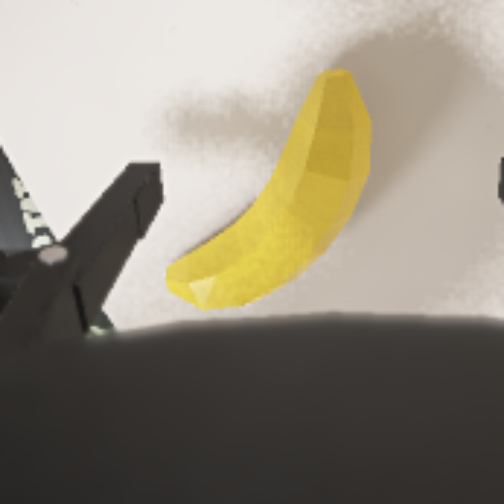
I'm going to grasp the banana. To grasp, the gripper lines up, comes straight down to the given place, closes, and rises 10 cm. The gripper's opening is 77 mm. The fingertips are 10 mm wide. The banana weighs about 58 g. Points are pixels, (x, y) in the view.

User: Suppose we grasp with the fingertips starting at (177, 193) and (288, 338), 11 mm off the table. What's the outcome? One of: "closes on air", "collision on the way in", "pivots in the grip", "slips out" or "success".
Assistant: success
